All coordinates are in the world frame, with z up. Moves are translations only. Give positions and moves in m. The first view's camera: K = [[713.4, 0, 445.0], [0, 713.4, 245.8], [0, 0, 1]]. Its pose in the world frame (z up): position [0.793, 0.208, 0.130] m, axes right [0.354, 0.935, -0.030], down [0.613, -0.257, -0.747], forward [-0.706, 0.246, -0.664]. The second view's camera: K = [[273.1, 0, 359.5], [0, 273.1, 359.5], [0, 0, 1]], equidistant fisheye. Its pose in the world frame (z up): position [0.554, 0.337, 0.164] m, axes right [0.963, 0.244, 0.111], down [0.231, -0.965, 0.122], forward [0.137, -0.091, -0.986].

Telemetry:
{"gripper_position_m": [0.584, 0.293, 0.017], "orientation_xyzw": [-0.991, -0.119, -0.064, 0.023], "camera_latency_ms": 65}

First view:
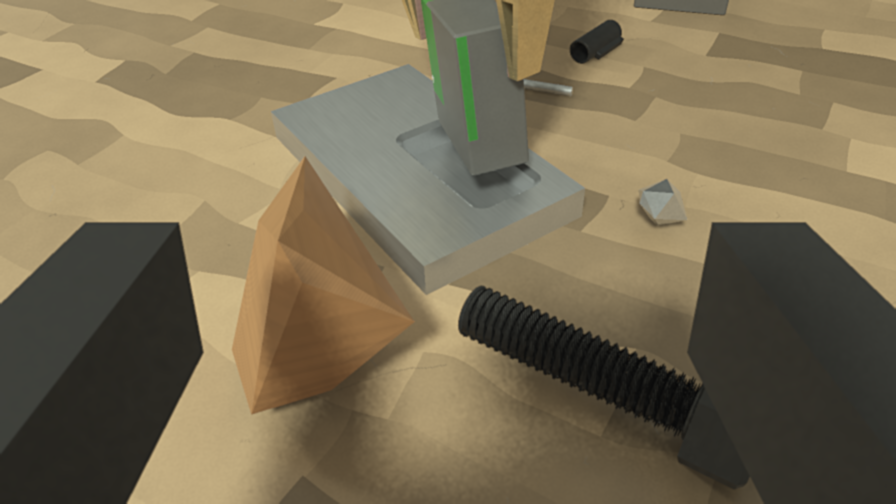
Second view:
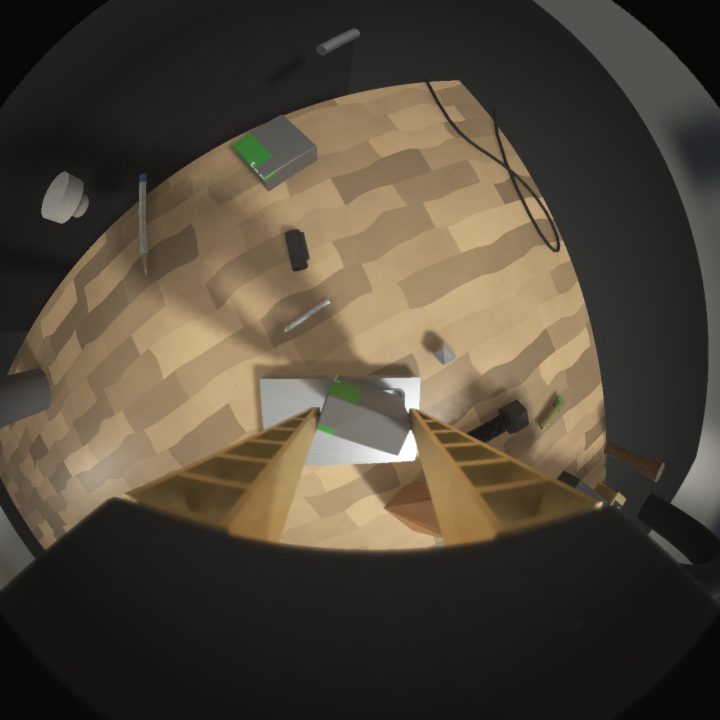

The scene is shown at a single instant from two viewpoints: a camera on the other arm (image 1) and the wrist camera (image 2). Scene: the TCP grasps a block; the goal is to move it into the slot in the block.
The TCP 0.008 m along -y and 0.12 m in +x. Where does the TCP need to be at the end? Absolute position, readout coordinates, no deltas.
[0.704, 0.285, 0.017]
